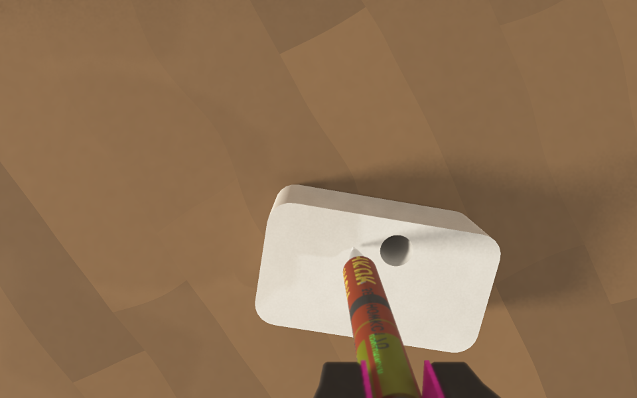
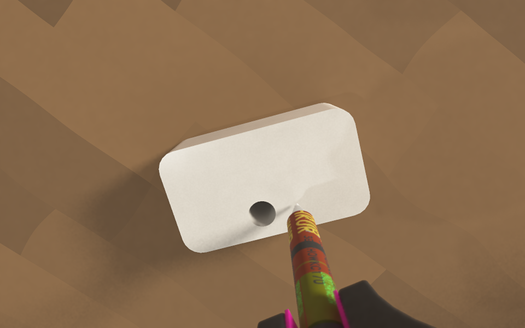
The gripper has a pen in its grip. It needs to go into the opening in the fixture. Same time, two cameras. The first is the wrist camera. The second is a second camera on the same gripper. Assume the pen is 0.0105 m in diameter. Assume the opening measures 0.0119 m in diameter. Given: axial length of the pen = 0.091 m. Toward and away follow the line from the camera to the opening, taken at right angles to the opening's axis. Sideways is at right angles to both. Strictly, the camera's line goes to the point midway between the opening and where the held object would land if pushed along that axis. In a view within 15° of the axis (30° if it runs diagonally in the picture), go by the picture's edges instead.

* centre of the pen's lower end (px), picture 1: (353, 248)
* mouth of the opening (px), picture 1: (396, 250)
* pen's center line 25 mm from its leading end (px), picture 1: (361, 277)
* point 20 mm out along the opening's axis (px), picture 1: (407, 273)
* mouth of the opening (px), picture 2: (262, 213)
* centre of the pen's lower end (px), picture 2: (296, 204)
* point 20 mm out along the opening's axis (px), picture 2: (262, 233)
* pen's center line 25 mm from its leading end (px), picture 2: (301, 228)
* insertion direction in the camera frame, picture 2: [0.00, -0.24, 0.97]
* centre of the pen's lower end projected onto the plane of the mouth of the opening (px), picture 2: (296, 203)
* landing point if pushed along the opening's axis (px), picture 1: (353, 246)
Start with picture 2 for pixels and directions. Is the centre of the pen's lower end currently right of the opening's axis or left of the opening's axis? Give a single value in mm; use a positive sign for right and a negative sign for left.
15.3
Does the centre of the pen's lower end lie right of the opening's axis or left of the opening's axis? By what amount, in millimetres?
15.3 mm right
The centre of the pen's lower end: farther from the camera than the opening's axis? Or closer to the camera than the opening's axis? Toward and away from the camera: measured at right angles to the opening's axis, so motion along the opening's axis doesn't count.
closer
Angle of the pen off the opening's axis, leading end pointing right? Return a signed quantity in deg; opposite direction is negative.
1
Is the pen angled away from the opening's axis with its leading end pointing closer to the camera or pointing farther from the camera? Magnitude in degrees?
0 deg
